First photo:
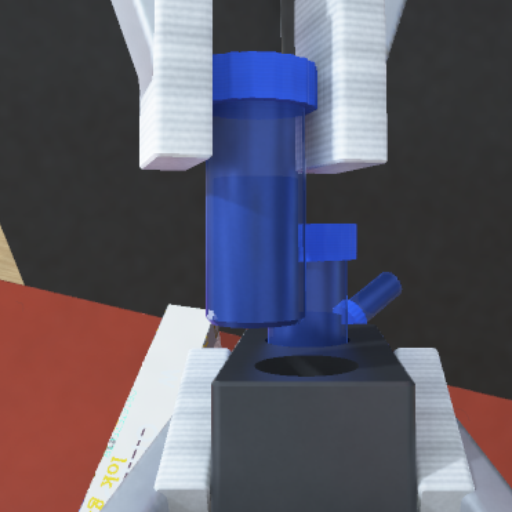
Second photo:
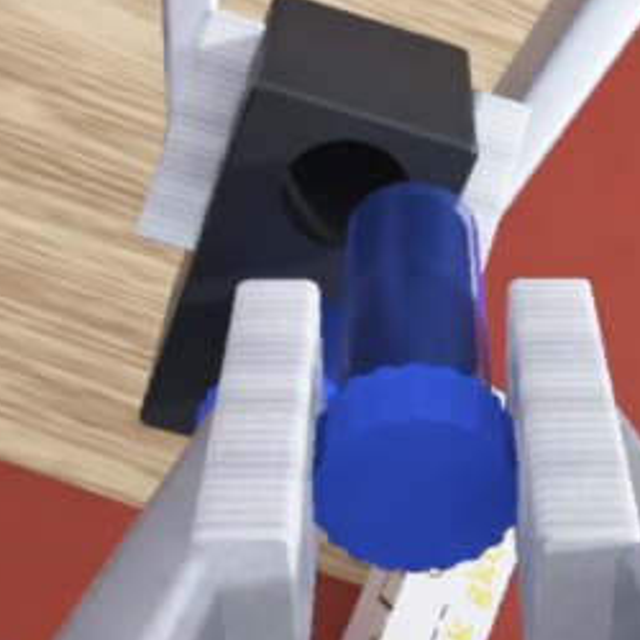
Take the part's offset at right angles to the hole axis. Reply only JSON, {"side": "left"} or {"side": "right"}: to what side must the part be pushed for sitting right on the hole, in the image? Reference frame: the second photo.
{"side": "left"}
